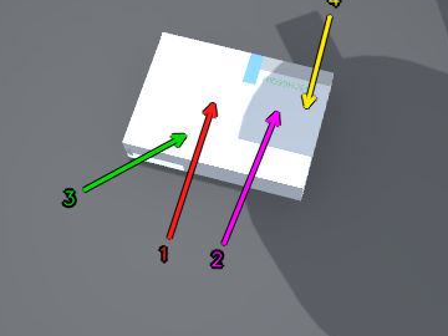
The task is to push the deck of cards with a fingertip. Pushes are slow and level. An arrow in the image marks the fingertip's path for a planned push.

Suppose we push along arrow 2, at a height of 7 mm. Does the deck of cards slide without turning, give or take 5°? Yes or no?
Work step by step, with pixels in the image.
The push goes from (223, 243) to (276, 113).
In the image, it goes mostly up.
The center of mass is at (230, 115).
The push's line passes right of the center of mass.
Pushing up, right of the center of mass, turns it counterclockwise.
Answer: No
